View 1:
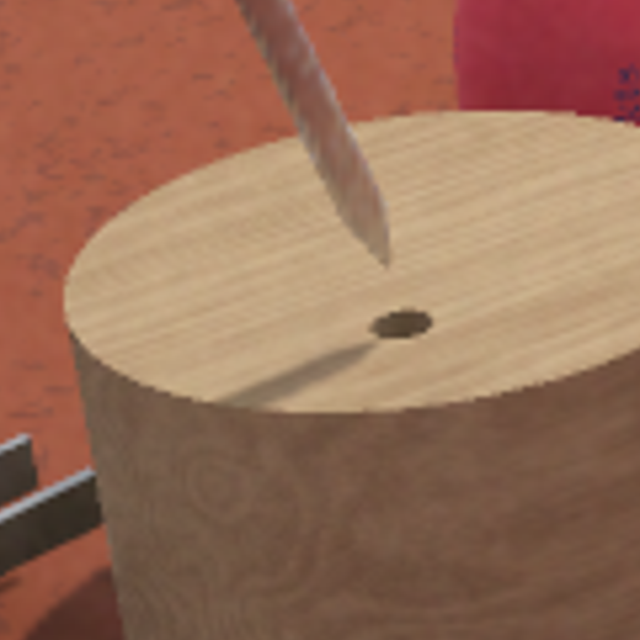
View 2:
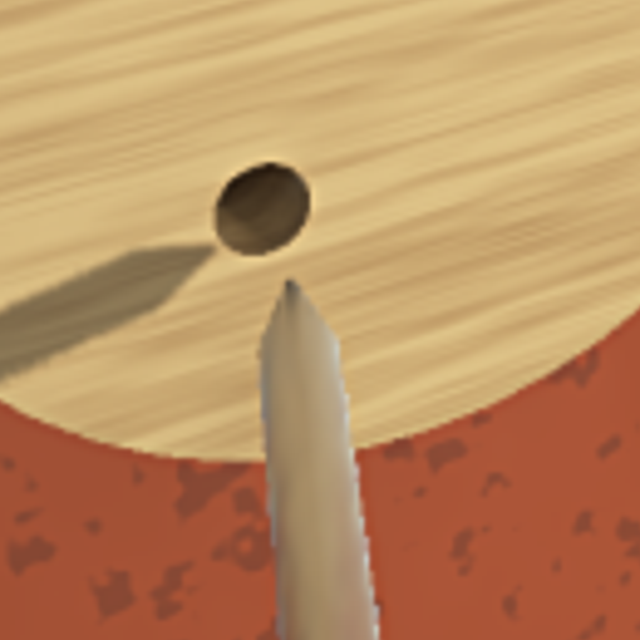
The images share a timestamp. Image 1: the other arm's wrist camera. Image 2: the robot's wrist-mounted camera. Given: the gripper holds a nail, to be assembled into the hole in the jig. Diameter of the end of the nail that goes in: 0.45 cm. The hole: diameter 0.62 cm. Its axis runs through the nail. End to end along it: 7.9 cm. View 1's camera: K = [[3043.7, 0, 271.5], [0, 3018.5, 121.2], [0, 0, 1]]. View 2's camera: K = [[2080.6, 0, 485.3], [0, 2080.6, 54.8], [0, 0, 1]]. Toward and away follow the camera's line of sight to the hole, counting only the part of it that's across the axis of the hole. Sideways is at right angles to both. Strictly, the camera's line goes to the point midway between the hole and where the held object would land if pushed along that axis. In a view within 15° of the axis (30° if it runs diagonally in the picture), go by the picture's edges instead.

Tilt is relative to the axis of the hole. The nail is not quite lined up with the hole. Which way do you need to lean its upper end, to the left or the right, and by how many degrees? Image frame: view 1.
To the right, 15°
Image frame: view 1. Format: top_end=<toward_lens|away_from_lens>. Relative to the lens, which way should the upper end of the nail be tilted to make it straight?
top_end=away_from_lens
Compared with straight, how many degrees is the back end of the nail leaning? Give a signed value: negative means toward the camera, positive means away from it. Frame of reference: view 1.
-10°
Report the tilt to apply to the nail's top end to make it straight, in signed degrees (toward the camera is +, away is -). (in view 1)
-10°
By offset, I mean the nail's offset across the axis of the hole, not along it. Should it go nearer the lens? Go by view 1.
No
